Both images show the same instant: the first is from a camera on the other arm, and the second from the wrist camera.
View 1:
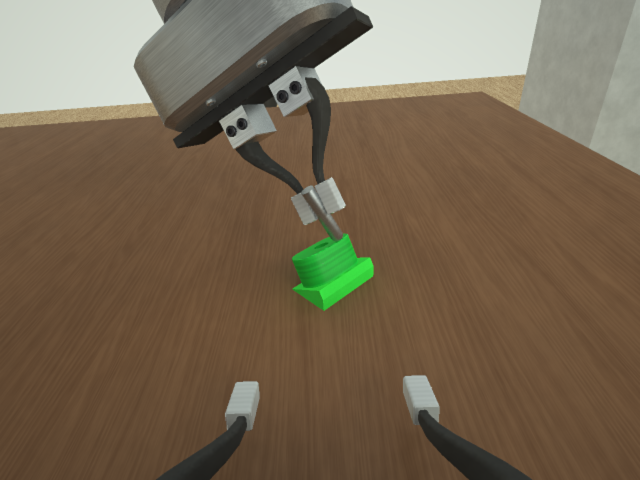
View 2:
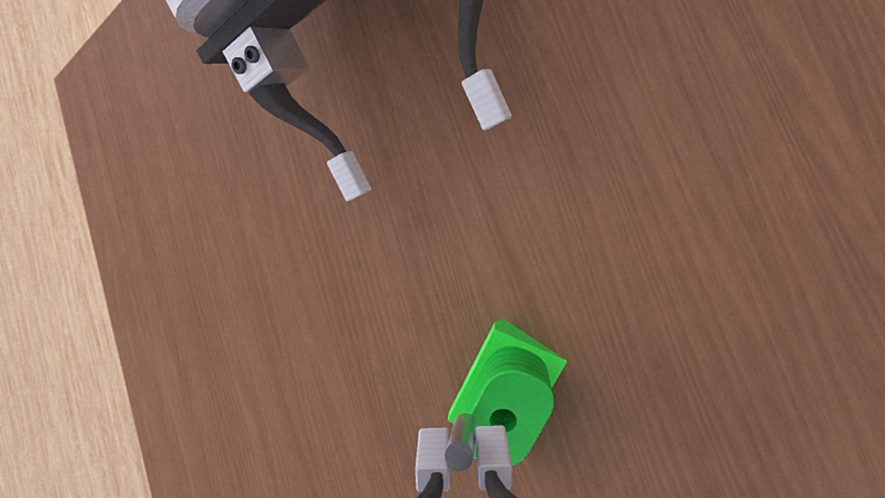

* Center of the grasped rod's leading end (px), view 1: (339, 239)
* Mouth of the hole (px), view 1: (321, 245)
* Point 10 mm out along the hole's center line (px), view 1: (314, 229)
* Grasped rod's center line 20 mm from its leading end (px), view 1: (321, 212)
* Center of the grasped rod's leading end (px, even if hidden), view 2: (466, 422)
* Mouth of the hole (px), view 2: (503, 420)
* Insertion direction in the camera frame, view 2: [0.09, -0.26, 0.96]
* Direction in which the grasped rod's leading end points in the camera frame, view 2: [0.09, 0.10, 0.99]
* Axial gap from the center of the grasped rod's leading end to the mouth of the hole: 0.4 mm
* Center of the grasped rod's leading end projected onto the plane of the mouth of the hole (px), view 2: (466, 421)
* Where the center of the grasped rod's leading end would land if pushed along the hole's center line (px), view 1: (339, 240)

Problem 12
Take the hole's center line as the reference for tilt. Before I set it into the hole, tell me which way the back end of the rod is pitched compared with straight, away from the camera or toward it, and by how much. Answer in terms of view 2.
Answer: Toward the camera by 21°

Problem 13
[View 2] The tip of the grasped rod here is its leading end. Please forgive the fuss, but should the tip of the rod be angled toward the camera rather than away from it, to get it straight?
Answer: Yes

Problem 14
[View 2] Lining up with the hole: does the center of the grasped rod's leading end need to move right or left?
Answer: Right

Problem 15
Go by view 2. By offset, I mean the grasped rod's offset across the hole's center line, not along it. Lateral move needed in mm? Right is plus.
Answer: 12.0 mm
